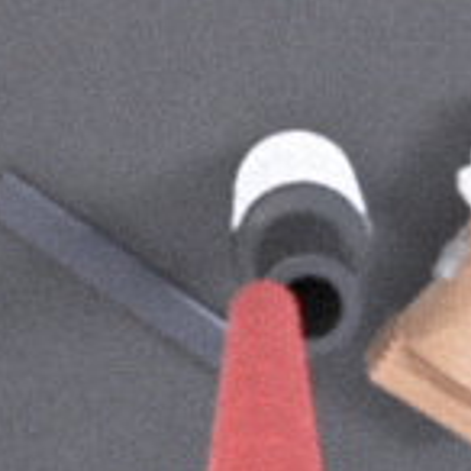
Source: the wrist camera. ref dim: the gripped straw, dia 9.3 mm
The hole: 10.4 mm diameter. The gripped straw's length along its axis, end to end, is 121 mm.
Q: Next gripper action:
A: Swing the gripped straw's tail end 6 degrees away from the viewer, pivoting on its tip. Shift the gripped straw 6.7 mm to the right and 4.5 mm away from the viewer. Then slide it straight in.
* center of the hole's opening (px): (309, 307)
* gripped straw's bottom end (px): (263, 314)
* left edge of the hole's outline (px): (275, 309)
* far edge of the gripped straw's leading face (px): (265, 347)
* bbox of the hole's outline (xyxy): [275, 274, 343, 340]
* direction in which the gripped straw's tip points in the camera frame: [-0.02, -0.21, 0.98]
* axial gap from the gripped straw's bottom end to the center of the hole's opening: 17.9 mm
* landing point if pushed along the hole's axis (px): (263, 282)
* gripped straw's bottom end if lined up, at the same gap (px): (313, 342)
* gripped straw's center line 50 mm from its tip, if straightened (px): (263, 444)
